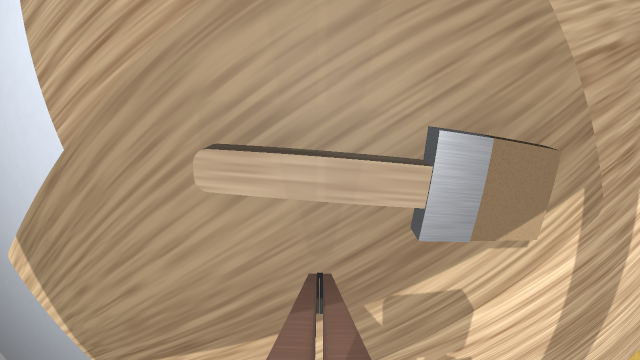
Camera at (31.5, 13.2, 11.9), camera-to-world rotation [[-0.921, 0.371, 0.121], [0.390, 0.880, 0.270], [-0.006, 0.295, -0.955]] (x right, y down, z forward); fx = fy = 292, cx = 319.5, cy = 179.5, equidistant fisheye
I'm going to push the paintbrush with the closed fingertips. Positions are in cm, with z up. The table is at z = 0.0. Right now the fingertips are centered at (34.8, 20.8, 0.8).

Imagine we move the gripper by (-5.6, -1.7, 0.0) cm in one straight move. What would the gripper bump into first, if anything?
The paintbrush

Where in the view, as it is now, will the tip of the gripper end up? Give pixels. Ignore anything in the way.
(425, 205)

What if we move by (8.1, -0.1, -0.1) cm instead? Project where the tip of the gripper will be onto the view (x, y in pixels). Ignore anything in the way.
(186, 313)

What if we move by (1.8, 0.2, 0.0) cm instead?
(287, 292)

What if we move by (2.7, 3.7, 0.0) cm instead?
(300, 341)
